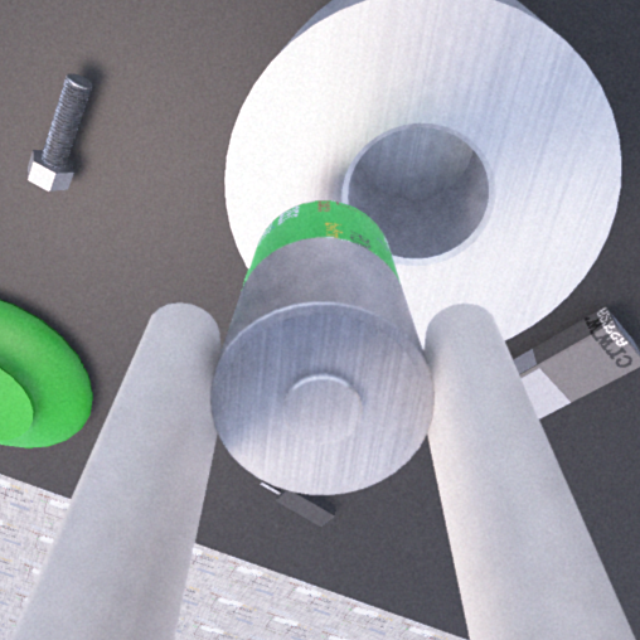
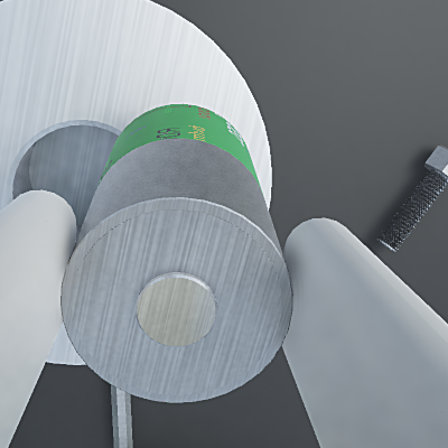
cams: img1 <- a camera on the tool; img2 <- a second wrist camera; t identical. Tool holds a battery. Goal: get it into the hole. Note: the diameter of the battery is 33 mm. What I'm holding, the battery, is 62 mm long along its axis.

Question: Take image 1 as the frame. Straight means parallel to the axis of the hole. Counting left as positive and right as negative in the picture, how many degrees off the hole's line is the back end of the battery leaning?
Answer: -6°
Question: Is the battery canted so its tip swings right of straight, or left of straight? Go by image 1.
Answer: Left
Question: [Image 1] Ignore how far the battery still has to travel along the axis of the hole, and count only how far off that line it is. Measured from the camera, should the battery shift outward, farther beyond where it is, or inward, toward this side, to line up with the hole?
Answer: Inward
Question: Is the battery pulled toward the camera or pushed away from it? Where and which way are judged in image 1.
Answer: pushed
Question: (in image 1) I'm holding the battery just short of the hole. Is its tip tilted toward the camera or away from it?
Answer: Away from the camera.
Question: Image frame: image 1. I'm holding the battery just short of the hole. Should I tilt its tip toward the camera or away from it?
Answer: Toward the camera.
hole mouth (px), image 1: (417,199)
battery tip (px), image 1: (322,268)
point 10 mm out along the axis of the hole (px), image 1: (418,216)
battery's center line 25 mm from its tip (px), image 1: (322,310)
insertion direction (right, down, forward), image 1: [0.11, -0.56, 0.82]
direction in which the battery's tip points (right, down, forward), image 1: [0.00, -0.41, 0.91]
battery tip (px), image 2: (180,175)
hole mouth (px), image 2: (82,194)
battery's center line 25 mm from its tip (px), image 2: (179,215)
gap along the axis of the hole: 20 mm
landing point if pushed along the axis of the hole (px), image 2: (170,163)
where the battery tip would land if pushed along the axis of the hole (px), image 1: (330,231)
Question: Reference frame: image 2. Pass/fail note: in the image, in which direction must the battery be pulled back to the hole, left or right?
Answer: Left
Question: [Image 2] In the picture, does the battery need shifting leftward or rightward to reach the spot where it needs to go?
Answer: It needs shifting leftward.
